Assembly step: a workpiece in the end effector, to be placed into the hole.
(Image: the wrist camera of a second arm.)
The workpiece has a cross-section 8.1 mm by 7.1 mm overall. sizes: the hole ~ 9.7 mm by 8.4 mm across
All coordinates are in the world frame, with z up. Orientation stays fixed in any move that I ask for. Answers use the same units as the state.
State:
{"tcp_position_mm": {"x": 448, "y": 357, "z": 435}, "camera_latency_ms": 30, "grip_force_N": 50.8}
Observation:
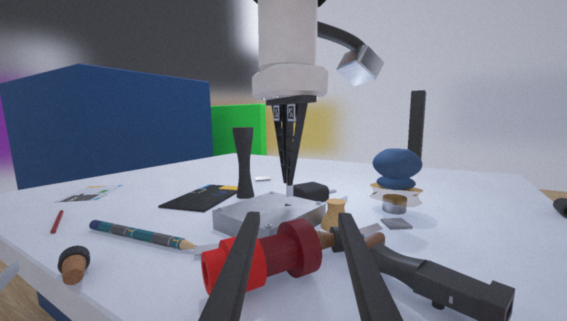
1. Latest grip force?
50.8 N
